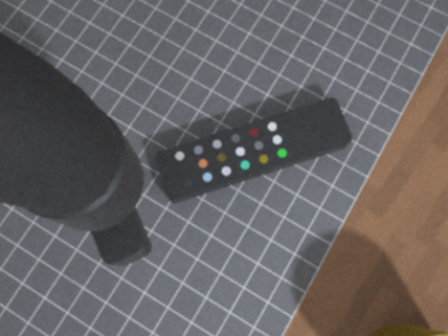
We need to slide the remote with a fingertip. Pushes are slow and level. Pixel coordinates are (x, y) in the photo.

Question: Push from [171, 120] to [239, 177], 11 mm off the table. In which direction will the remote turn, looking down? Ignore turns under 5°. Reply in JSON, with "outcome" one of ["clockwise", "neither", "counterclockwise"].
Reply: {"outcome": "counterclockwise"}
